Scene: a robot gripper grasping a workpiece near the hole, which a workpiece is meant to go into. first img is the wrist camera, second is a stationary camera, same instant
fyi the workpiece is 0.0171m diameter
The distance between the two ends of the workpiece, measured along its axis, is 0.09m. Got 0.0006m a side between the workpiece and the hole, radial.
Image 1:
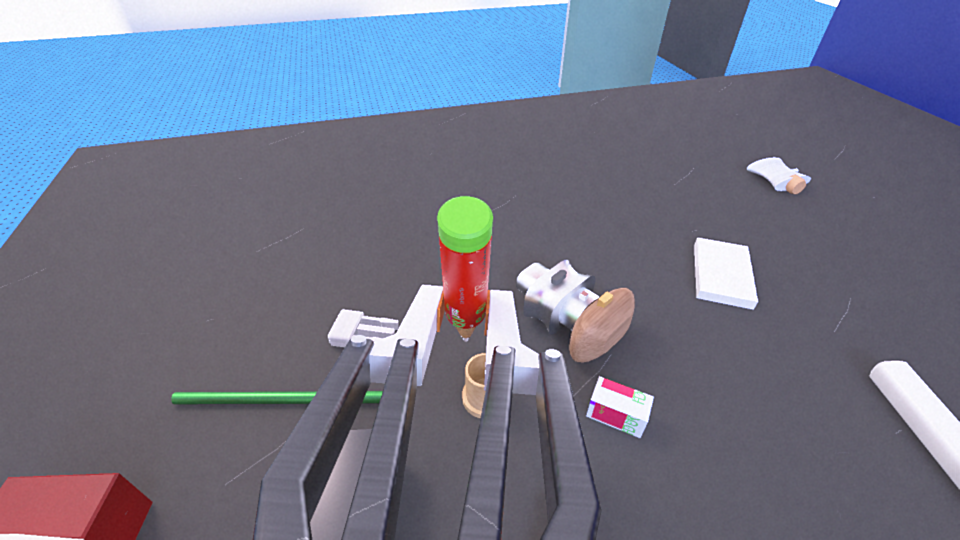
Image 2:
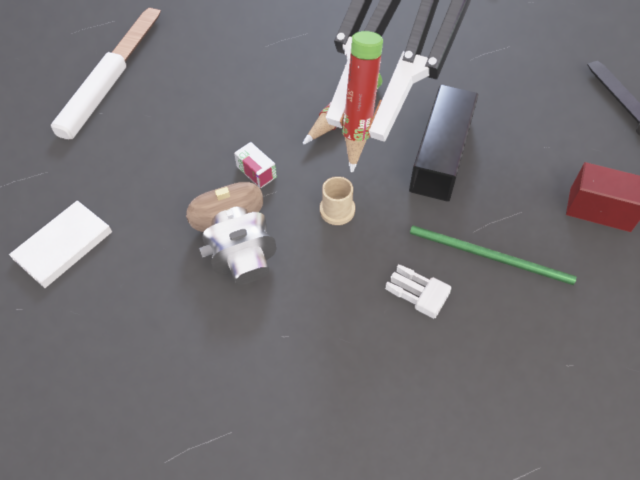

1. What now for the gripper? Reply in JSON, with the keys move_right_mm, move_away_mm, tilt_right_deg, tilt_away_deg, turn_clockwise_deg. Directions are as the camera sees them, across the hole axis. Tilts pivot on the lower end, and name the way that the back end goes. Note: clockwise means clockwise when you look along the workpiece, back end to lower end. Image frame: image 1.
{"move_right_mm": 9.6, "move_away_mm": -0.2, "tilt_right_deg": -1, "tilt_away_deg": 14, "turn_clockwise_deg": 0}
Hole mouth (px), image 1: (485, 369)
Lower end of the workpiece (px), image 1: (465, 339)
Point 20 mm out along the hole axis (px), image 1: (486, 344)
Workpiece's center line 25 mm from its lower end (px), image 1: (465, 314)
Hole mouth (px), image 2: (337, 188)
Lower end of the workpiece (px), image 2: (351, 171)
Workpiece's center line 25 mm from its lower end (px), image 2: (355, 138)
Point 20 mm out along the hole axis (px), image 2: (338, 169)
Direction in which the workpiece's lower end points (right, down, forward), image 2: [-0.06, 0.72, 0.69]
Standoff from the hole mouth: 23 mm
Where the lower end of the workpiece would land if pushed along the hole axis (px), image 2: (350, 192)
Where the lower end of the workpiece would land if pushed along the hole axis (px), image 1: (466, 369)
